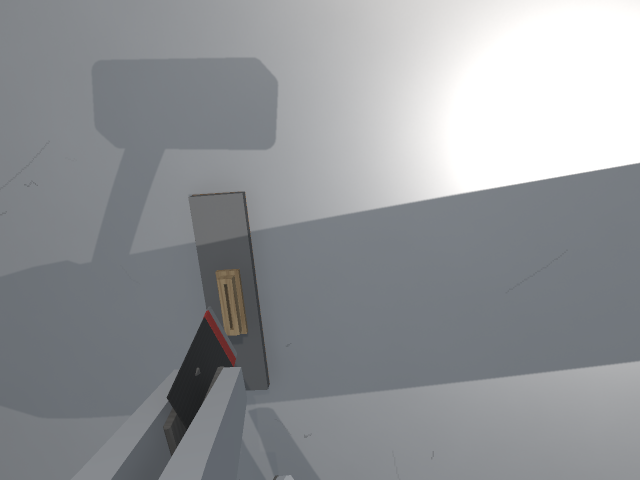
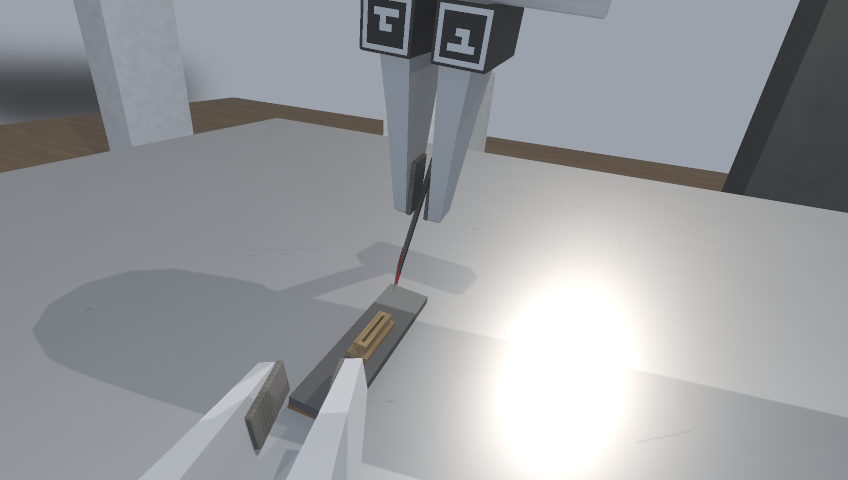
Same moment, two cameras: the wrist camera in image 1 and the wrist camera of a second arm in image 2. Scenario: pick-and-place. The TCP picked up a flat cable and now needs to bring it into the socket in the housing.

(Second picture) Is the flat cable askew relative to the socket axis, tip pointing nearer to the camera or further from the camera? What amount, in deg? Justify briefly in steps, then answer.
If it were straight, the flat cable would be seen about 57° from end-on
It's seen about 55° from end-on
Its back end leans 57 - 55 = 2° nearer to the camera, so its tip points further from the camera
Answer: further, 2 degrees

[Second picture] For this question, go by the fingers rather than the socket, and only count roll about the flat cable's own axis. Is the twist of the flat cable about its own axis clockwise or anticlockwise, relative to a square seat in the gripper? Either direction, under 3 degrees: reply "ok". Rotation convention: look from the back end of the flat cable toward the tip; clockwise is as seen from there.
anticlockwise

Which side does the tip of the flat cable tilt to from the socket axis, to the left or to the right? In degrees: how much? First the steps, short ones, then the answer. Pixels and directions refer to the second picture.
Tip at (396, 277)
50 mm back along its center line: (427, 178)
If it were straight, that would be at (412, 173)
The difference has a component of 15.6 px to the right
At about 2.51 px/mm, that's 15.6 / 2.51 = 6.2 mm
Its back end leans asin(6.2 / 50) = 7° that way, so its tip points to the left
Answer: left, 7 degrees

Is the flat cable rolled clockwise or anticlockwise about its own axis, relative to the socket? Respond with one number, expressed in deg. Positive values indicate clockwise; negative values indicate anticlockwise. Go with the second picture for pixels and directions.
-20

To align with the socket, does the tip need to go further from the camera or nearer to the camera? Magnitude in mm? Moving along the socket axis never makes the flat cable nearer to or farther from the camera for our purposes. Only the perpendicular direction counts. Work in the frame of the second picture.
nearer, 1.0 mm

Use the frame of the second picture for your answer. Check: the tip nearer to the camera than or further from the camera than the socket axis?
further
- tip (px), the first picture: (222, 330)
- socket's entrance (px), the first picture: (228, 307)
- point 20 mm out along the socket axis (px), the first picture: (215, 327)
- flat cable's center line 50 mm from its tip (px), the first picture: (195, 413)
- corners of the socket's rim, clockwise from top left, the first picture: (223, 284), (226, 284), (233, 330), (230, 330)
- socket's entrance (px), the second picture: (373, 327)
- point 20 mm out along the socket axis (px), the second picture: (378, 294)
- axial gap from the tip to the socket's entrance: 29.9 mm
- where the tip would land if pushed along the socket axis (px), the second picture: (388, 328)
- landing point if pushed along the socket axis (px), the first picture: (241, 299)

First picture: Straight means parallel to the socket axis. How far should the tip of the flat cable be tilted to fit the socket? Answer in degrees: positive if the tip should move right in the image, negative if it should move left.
+7°

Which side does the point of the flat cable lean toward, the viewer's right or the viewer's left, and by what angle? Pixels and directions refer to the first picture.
The viewer's left, 7°
